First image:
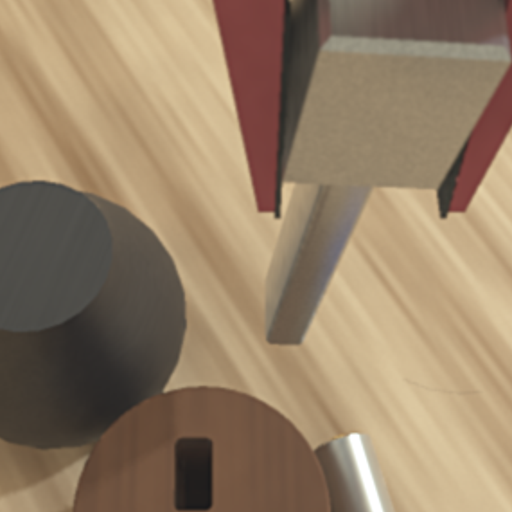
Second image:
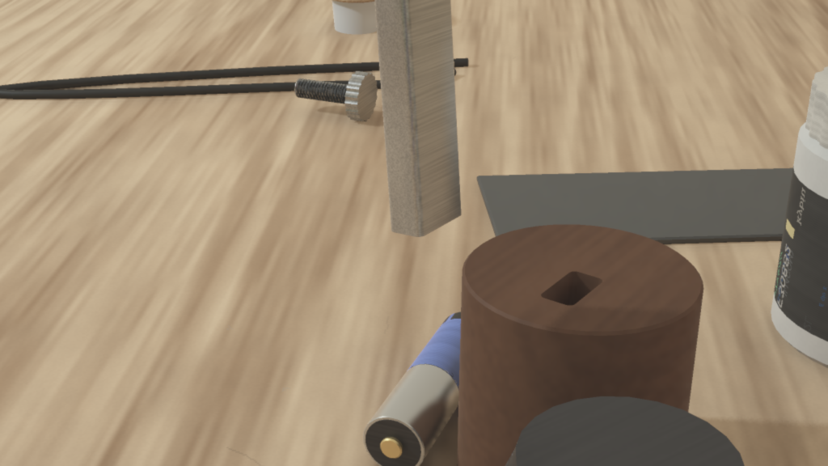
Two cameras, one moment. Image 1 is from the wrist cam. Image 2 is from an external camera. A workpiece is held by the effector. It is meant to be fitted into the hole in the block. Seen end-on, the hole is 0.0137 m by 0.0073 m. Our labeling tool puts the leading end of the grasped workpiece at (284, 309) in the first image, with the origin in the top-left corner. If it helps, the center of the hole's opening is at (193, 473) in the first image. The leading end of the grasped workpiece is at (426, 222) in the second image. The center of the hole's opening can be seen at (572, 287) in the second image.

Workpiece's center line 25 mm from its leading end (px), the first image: (304, 255)
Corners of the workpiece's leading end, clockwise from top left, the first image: (264, 274), (302, 275), (304, 345), (265, 344)
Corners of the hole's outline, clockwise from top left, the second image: (538, 296), (572, 270), (605, 279), (571, 306)
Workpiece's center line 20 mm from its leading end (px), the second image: (420, 114)
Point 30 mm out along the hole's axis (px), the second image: (582, 143)
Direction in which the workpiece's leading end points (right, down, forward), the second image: [0.06, 0.93, 0.36]
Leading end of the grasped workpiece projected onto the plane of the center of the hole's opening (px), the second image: (425, 313)
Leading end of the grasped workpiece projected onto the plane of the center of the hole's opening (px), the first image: (280, 344)
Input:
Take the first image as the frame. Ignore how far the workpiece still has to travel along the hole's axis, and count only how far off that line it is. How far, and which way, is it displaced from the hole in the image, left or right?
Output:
17.1 mm right
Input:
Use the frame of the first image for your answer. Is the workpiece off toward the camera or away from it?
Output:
away
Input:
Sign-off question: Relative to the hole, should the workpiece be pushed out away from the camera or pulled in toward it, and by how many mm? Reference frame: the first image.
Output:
In toward the camera, 25.3 mm
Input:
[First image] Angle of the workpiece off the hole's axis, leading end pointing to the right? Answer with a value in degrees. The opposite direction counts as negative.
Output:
-5
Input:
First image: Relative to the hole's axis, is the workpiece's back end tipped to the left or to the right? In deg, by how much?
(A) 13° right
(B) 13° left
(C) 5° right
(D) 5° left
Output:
C
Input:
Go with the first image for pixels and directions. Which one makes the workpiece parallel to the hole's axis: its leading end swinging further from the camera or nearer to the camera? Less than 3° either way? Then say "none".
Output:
none
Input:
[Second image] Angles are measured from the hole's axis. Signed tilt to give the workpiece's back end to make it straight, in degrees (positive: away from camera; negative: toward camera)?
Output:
-4°
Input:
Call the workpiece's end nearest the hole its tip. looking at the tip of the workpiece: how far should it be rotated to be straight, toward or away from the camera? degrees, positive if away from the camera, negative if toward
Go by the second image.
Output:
+4°
